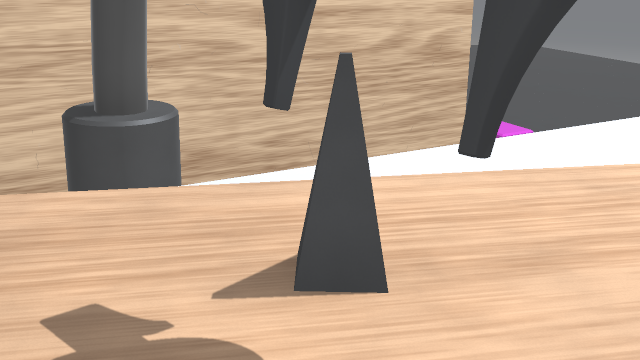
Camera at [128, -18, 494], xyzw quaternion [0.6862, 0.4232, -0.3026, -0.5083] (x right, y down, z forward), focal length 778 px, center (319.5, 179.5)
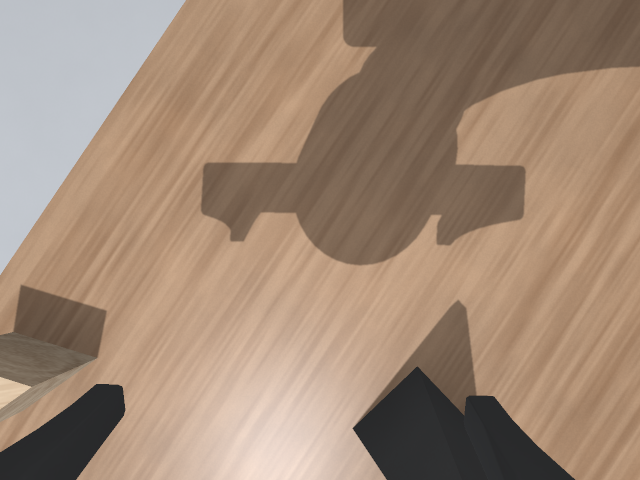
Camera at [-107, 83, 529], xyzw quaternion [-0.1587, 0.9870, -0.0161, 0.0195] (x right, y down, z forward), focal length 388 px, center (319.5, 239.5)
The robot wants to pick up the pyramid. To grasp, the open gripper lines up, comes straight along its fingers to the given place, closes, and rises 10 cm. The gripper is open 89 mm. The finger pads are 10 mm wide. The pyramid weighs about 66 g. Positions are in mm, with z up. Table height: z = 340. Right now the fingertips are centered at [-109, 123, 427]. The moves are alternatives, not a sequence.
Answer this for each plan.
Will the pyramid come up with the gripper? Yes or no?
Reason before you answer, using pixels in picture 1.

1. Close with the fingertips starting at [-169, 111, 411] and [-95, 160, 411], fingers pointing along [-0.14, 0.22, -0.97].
Open fingertips: [265, 138] and [465, 170]
Their height above the table: 71 mm
Way in: clear.
Between the pads: nothing. They close 19 mm to the side of it.
Answer: No

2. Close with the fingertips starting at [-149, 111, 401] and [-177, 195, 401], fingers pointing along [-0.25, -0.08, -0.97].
Open fingertips: [284, 172] and [417, 136]
Their height above the table: 61 mm
Way in: clear.
The fingers overlap it by 22 mm from their tips.
They meet a corner or a slope.
That's too steep for friction to hold.
Answer: No

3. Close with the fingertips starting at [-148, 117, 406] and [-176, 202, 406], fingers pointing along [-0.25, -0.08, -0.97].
Open fingertips: [300, 159] and [431, 125]
Their height above the table: 66 mm
Way in: clear.
The fingers overlap it by 12 mm from their tips.
They meet a corner or a slope.
That's too steep for friction to hold.
Answer: No

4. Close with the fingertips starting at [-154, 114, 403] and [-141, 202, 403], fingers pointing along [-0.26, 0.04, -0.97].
Open fingertips: [287, 164] and [476, 149]
Their height above the table: 63 mm
Way in: clear.
Between the pads: nothing. They close 5 mm to the side of it.
Answer: No

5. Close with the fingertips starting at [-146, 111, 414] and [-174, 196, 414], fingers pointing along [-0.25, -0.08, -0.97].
Open fingertips: [288, 142] and [423, 110]
Their height above the table: 74 mm
Way in: clear.
The fingers overlap it by 9 mm from their tips.
They meet a corner or a slope.
That's too steep for friction to hold.
Answer: No
